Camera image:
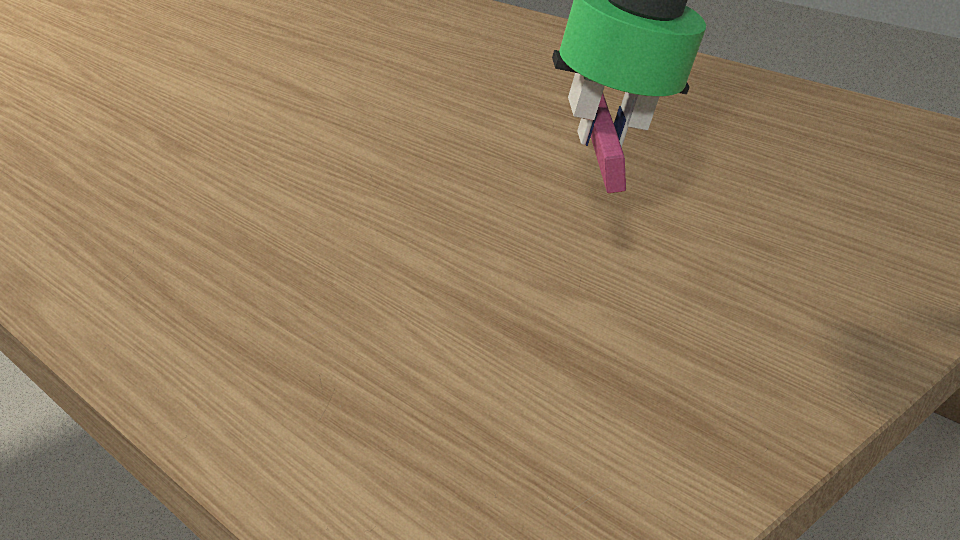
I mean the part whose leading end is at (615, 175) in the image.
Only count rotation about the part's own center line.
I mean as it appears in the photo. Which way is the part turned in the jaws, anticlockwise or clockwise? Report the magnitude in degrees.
Anticlockwise, 20°
